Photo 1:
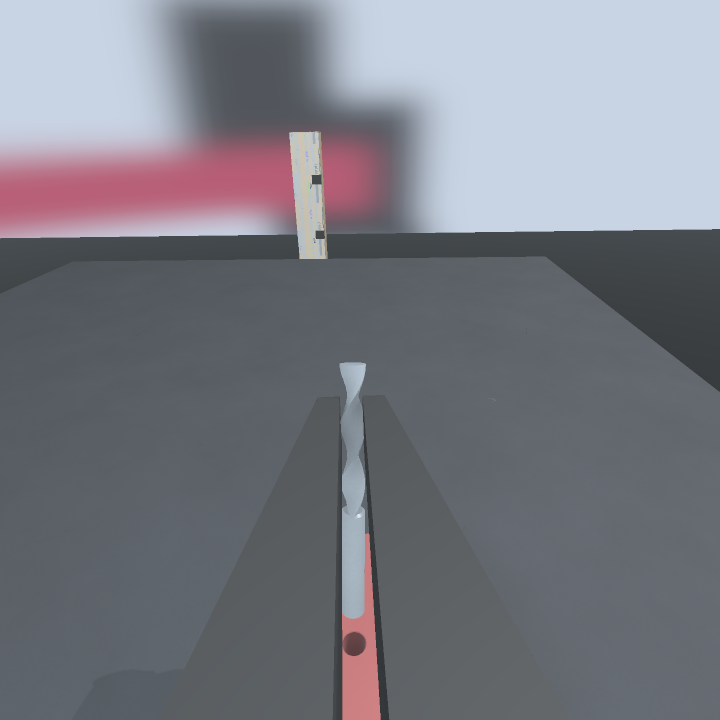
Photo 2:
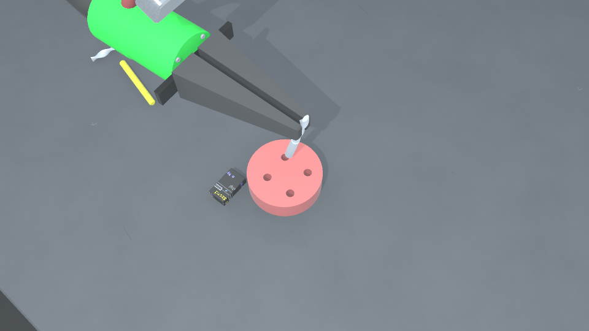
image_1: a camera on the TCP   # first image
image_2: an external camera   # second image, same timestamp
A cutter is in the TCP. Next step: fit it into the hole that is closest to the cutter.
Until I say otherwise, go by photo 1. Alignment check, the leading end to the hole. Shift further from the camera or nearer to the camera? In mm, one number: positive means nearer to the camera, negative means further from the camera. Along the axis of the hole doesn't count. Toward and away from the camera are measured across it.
+4.9

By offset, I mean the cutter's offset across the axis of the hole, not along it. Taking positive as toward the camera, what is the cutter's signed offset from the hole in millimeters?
-4.9 mm

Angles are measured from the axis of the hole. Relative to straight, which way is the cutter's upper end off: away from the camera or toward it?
Its upper end is off away from the camera.
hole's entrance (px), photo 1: [354, 643]
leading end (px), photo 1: [353, 611]
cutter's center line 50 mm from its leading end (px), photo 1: [352, 485]
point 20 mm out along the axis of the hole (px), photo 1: [352, 608]
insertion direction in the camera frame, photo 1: [0.02, 0.89, 0.46]
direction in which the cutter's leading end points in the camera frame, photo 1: [0.00, 0.97, 0.25]
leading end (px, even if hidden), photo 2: [288, 154]
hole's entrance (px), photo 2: [285, 157]
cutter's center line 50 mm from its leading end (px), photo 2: [297, 136]
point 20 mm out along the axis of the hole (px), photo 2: [284, 147]
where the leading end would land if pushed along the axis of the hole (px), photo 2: [288, 159]
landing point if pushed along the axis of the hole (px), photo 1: [353, 629]

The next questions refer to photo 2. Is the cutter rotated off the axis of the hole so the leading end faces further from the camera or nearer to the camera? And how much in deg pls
further, 9.5 degrees

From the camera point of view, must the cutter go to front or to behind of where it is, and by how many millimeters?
To behind, 3.1 mm

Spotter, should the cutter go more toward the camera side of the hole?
No
